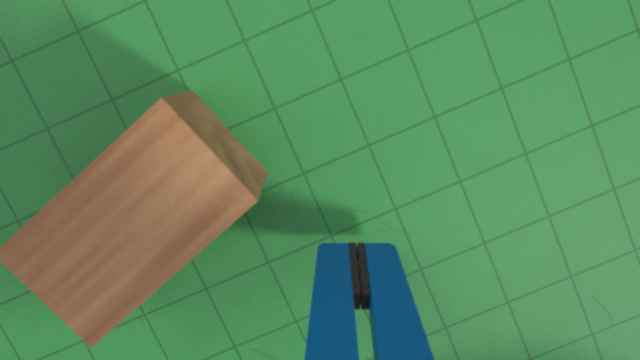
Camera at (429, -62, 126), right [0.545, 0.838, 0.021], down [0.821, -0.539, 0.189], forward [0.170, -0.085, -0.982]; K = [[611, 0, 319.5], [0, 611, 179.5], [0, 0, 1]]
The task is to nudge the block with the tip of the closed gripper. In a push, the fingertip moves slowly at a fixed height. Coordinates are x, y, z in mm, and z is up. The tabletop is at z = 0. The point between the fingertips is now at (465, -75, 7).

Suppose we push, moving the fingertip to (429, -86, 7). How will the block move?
It slides, and turns counterclockwise by about 40° (seen from above).

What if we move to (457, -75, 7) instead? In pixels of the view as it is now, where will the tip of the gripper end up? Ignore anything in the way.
(333, 215)

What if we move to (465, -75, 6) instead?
(355, 248)

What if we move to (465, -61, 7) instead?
(414, 212)

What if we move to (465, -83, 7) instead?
(322, 270)
